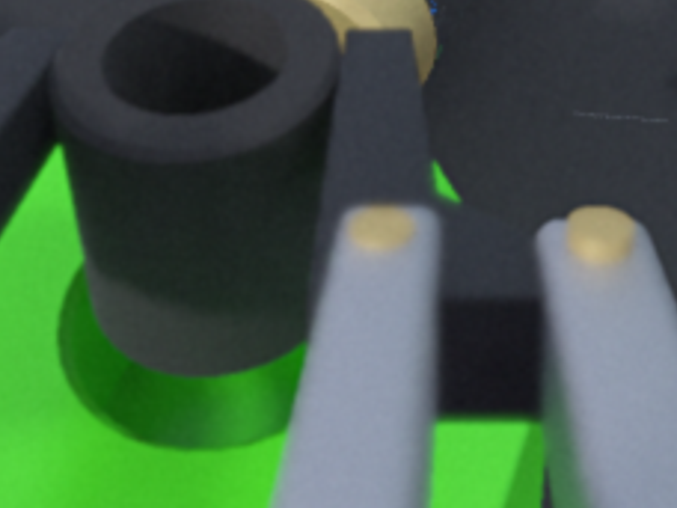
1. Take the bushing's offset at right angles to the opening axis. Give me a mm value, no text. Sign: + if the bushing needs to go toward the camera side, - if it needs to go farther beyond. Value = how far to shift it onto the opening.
1.7
